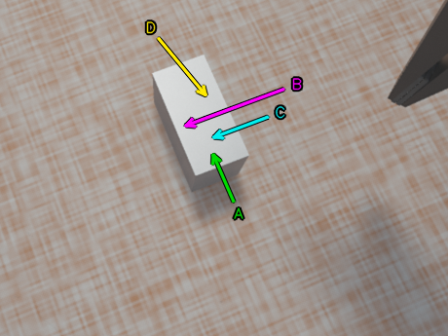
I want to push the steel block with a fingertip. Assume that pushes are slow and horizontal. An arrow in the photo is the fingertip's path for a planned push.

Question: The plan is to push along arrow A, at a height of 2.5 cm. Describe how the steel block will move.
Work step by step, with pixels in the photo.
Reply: The push goes from [233, 201] to [213, 155].
In the photo, it goes mostly up.
The center of mass is at [197, 126]. Projected to the push's height, it's at [198, 120].
The push's line passes through the center of mass.
Pushing up, through the center of mass, slides it with almost no turn.
Answer: It slides along with almost no turn.
